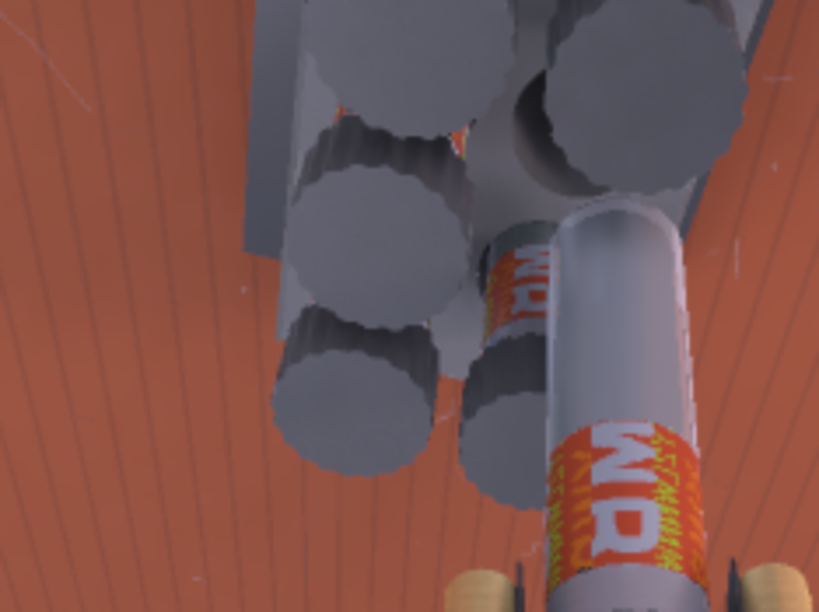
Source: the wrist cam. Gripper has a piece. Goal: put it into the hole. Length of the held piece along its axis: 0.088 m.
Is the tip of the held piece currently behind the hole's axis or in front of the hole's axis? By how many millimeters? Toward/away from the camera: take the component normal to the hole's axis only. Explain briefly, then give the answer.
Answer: Tip at (615, 250), hole at (581, 131)
Gap along the axis ≈ 33.6 mm
Pushed straight in, it lands at (610, 140)
Its miss has a component of 10.0 px away from the viewer
Scale that way ≈ 5.92 px/mm
Offset = 10.0 / 5.92 = 1.7 mm
So: behind, 1.7 mm

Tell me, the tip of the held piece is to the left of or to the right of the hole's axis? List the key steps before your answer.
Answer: Tip at (615, 250), hole at (581, 131)
Gap along the axis ≈ 33.6 mm
Pushed straight in, it lands at (610, 140)
Its miss has a component of 28.9 px to the right
Scale that way ≈ 6.03 px/mm
Offset = 28.9 / 6.03 = 4.8 mm
So: right

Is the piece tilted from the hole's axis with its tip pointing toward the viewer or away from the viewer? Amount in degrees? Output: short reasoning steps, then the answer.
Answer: If it were straight, the piece would be seen about 31° from end-on
It's seen about 39° from end-on
Its back end leans 39 - 31 = 8° away from the viewer, so its tip points toward the viewer
So: toward, 8°

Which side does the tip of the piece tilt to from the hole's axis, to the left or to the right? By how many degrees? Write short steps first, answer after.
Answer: Tip at (615, 250)
50 mm back along its center line: (623, 513)
If it were straight, that would be at (625, 476)
The difference has a component of 2.2 px to the left
At about 8.15 px/mm, that's 2.2 / 8.15 = 0.3 mm
Its back end leans asin(0.3 / 50) = 0° that way
So: 0°

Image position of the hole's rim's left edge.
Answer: (511, 134)

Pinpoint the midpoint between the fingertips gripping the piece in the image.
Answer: (625, 602)

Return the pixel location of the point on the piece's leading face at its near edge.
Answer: (614, 199)

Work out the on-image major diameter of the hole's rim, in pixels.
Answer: 141 px

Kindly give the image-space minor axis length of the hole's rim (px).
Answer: 138 px
